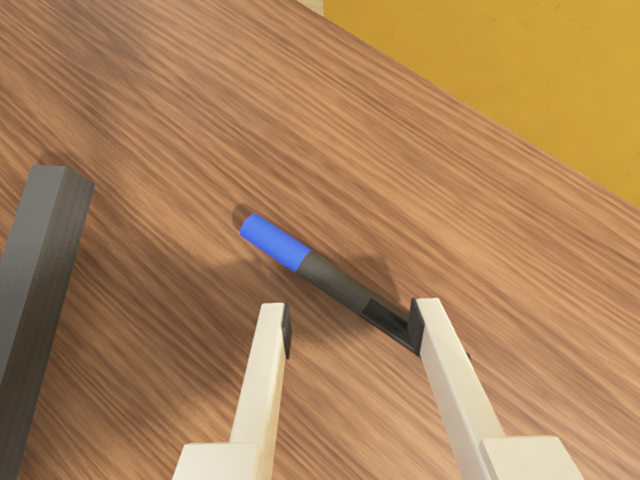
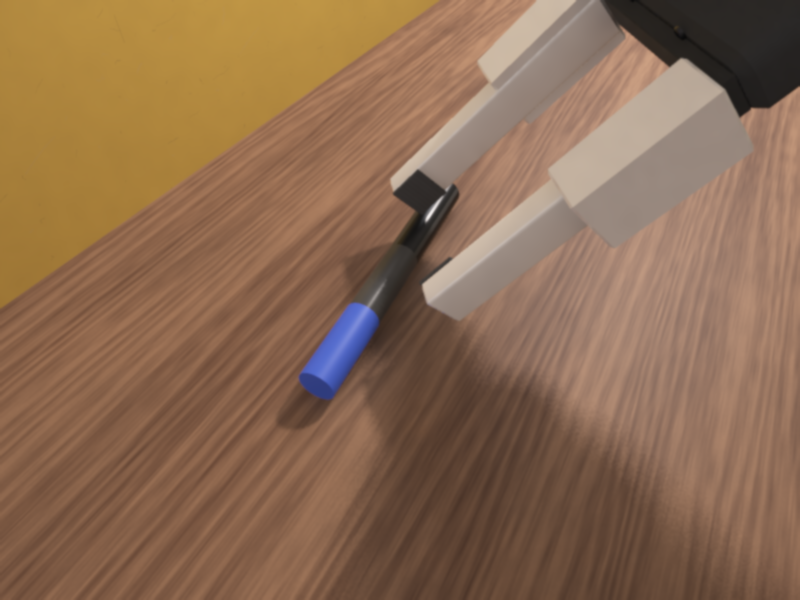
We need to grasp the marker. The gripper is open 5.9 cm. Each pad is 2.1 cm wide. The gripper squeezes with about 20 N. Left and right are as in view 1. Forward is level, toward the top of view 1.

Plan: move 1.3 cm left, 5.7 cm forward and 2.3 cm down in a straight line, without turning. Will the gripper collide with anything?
Yes.
